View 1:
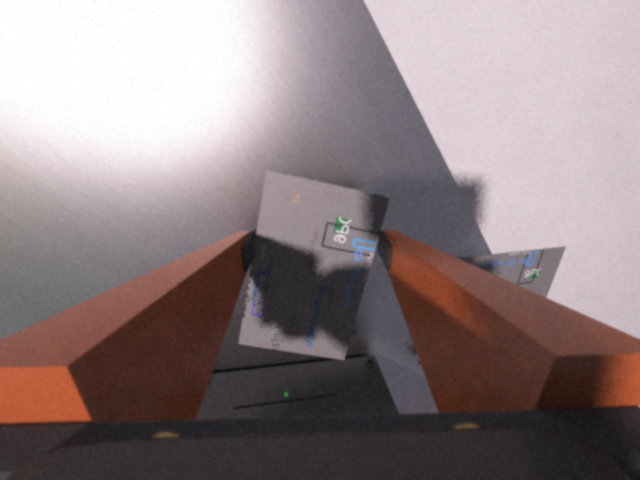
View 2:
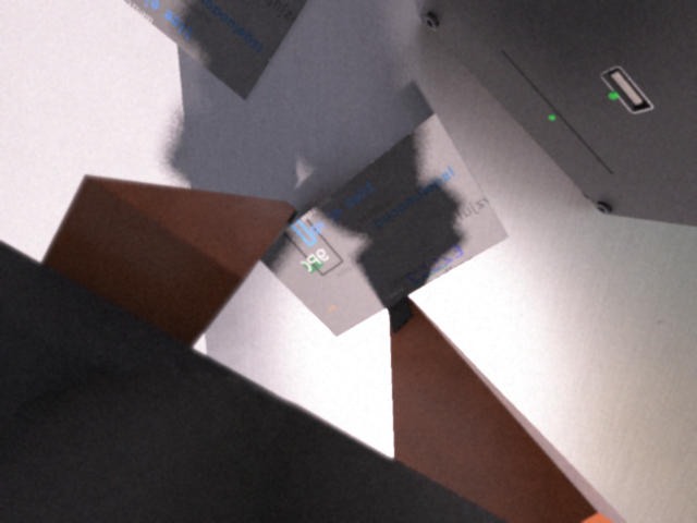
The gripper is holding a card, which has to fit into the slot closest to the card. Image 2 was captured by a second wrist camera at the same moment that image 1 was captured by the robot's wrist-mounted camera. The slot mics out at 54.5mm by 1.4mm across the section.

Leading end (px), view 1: (292,351)
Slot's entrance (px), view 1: (286,400)
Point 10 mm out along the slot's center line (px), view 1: (286,387)
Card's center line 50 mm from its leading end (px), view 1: (312,261)
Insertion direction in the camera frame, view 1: [-0.05, 0.92, 0.39]
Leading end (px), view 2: (475,179)
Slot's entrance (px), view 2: (558,114)
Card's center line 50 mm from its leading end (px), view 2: (362,255)
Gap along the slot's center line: 30 mm
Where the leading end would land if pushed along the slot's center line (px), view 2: (544,110)
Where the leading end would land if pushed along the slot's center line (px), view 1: (292,393)

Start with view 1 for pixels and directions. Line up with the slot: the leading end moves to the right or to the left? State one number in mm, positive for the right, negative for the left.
-3

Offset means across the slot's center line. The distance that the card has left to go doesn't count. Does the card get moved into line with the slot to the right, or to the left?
left

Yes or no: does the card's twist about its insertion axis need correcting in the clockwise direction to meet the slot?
No

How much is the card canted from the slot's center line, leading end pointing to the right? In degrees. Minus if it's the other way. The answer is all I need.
-11

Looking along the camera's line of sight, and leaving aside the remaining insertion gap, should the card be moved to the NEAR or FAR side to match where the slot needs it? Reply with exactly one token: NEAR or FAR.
NEAR

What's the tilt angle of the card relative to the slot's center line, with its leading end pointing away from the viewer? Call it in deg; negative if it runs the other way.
-7

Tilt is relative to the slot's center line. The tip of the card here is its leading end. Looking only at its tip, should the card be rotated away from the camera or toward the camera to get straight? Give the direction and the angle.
Away from the camera, 7°
